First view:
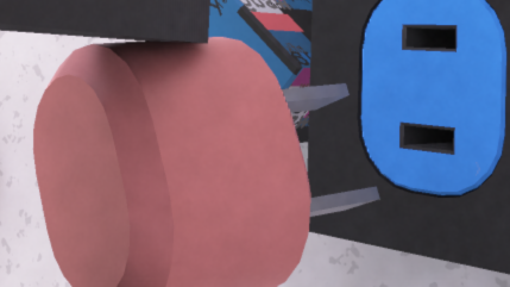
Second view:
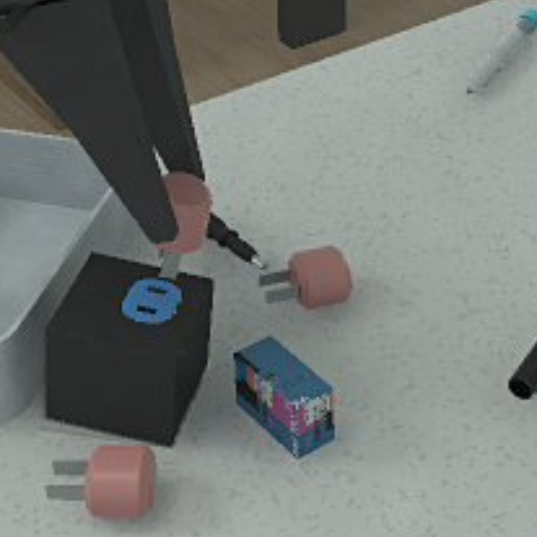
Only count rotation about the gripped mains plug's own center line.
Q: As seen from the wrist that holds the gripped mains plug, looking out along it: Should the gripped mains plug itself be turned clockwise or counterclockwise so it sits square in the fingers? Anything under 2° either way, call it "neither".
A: clockwise
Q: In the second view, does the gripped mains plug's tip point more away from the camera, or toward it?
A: away
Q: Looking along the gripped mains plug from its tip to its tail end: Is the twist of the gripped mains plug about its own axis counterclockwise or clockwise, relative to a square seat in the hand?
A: clockwise
